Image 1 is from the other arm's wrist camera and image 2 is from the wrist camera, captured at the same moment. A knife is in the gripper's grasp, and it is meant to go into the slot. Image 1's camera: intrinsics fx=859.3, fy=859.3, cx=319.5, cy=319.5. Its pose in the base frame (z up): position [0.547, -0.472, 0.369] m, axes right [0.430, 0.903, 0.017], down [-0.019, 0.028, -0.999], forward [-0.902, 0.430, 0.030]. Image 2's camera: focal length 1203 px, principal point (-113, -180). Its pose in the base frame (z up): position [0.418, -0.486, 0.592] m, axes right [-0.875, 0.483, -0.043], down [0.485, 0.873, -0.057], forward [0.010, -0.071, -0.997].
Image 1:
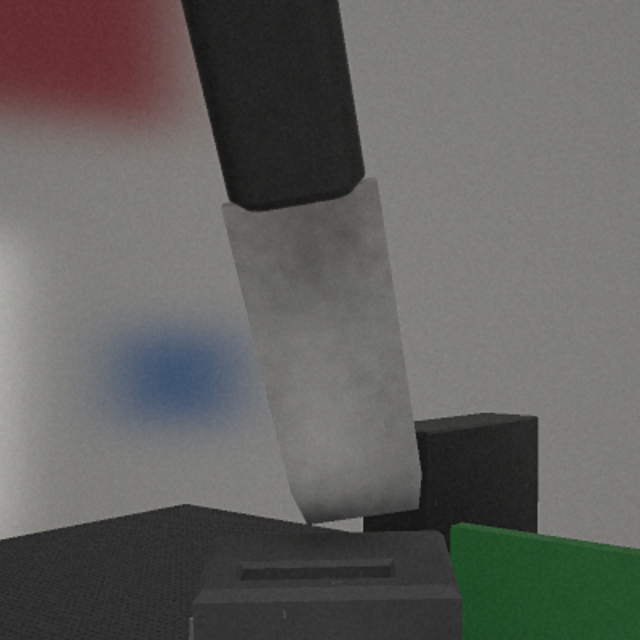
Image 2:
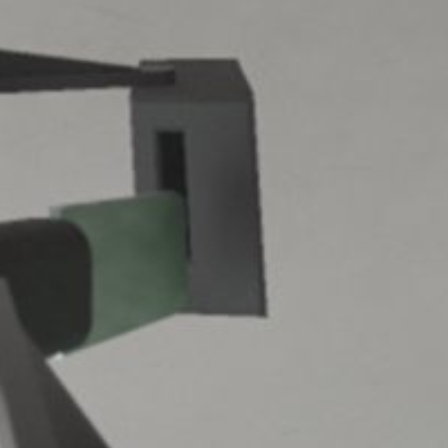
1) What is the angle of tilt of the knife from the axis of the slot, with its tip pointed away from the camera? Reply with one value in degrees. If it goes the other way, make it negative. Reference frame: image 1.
+19
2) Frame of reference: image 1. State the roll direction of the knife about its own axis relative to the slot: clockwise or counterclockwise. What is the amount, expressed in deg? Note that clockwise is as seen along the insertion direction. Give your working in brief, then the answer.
Across its tip, its midline runs from (307, 523) to (418, 507)
Matched to the slot, that would run from (307, 523) to (418, 507)
So it's rolled about 0°
Answer: 0 deg
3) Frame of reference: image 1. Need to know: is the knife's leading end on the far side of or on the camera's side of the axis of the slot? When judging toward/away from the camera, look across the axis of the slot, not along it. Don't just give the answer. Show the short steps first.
Tip at (362, 515), slot at (315, 569)
Gap along the axis ≈ 9.4 mm
Pushed straight in, it lands at (363, 564)
Its miss has a component of 3.5 px away from the camera
Scale that way ≈ 2.46 px/mm
Offset = 3.5 / 2.46 = 1.4 mm
Answer: Far side
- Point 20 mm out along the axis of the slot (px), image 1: (311, 462)
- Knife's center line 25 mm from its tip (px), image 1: (340, 400)
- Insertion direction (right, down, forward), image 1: [0.03, 0.99, 0.16]
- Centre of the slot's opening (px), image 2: (174, 195)
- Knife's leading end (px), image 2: (184, 248)
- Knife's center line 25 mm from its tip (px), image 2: (139, 260)
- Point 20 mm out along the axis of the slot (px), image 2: (174, 216)
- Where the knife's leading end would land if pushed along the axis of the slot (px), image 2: (184, 237)
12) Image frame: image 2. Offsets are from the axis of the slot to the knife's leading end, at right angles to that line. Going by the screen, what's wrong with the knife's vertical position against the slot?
It's low
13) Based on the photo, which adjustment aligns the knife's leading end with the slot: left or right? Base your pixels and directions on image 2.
Left
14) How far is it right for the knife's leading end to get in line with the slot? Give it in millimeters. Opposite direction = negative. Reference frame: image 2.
-1.8
